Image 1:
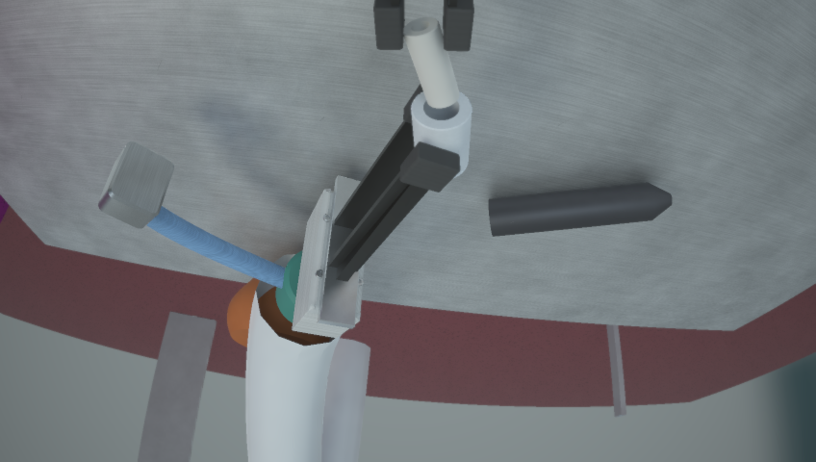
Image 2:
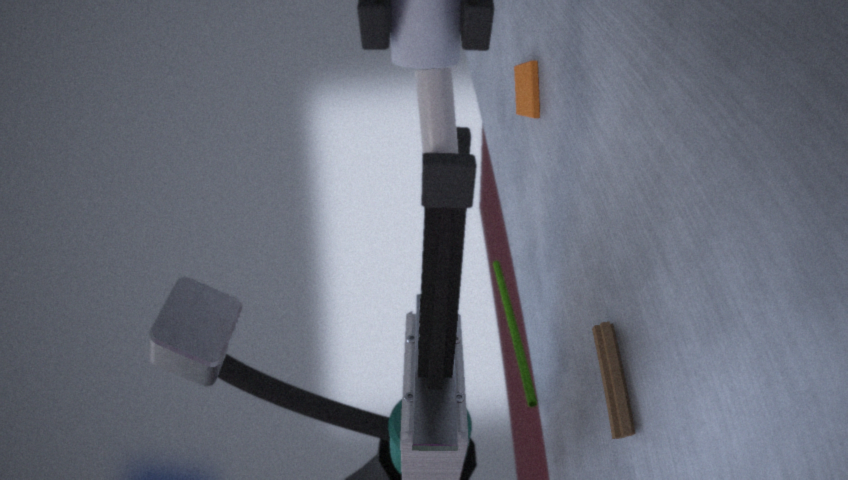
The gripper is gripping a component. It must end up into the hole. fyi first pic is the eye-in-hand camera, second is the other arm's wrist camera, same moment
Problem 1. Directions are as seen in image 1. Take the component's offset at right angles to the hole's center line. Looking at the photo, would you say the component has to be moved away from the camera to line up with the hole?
No
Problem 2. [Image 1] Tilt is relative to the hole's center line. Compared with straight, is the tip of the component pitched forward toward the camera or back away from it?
The tip is pitched forward toward the camera.
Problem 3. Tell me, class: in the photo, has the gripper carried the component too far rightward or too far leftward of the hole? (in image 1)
It has carried it too far rightward.
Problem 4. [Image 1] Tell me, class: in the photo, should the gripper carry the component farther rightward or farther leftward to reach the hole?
It should carry it farther leftward.
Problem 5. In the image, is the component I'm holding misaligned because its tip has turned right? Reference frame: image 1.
Yes
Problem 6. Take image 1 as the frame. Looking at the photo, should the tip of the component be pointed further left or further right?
It should be pointed further left.
